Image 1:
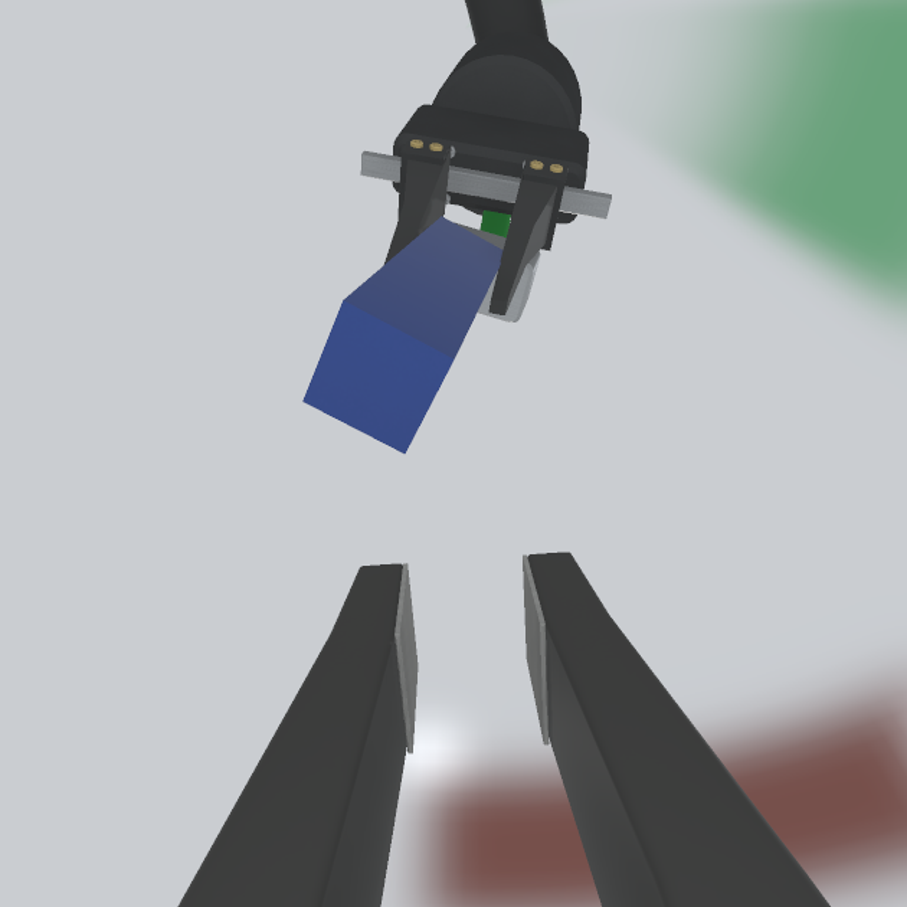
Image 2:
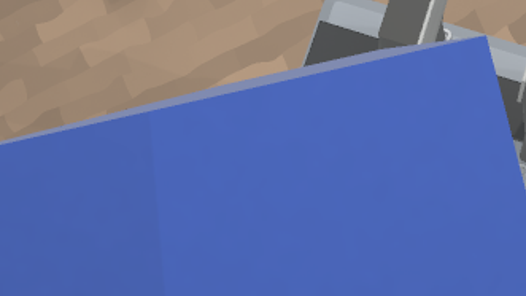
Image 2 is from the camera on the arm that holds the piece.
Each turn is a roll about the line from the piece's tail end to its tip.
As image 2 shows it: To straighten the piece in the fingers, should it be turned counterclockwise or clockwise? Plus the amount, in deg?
18 deg clockwise

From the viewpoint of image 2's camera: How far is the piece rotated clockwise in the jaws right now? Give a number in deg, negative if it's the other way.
-18
